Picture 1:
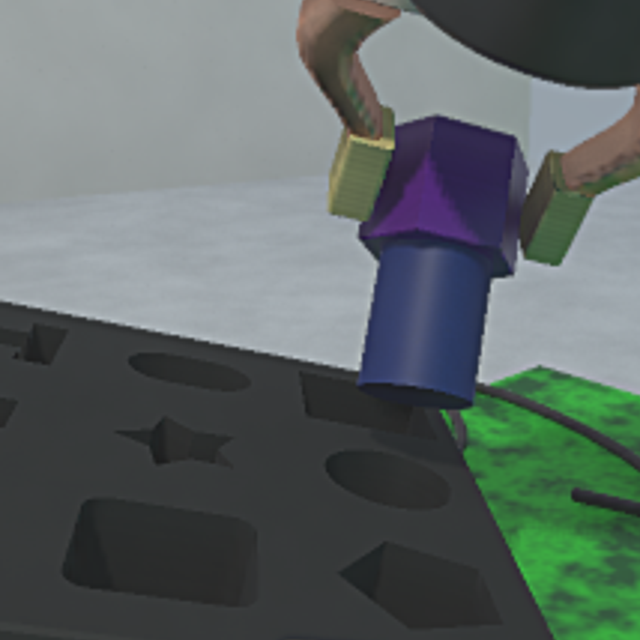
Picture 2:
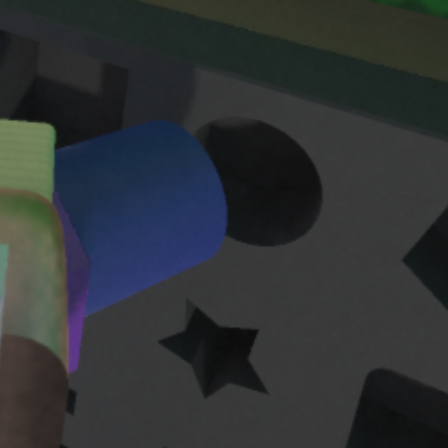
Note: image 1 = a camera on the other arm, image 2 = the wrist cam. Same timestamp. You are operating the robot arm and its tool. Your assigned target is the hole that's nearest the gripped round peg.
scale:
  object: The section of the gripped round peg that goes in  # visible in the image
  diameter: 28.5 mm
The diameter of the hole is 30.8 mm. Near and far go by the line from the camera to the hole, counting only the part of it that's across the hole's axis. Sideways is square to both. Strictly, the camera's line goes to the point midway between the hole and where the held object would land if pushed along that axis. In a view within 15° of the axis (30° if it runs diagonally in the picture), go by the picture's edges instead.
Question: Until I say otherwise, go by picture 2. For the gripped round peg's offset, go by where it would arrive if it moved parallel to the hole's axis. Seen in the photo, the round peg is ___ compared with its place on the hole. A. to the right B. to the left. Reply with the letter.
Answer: B

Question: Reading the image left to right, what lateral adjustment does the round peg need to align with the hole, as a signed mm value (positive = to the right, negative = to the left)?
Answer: +12.1 mm

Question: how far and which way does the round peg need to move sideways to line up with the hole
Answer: 12.1 mm right

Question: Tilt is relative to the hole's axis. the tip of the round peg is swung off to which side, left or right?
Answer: right

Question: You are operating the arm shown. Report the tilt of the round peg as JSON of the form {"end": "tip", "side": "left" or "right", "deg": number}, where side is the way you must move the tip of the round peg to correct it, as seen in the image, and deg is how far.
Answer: {"end": "tip", "side": "left", "deg": 27}
